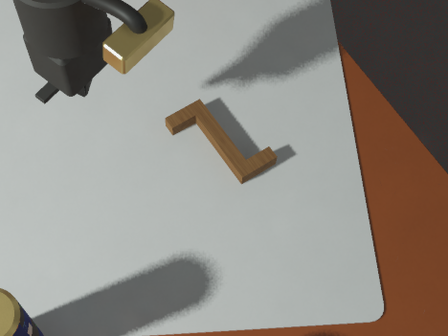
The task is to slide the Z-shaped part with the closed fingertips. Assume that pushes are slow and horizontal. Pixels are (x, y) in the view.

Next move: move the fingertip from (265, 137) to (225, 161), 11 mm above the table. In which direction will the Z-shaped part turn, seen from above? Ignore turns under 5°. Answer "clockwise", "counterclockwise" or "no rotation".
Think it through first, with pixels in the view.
In the view, it goes mostly left.
The center of mass is at (220, 140).
The push's line passes below the center of mass.
Pushing left, below the center of mass, turns it clockwise.
Answer: clockwise
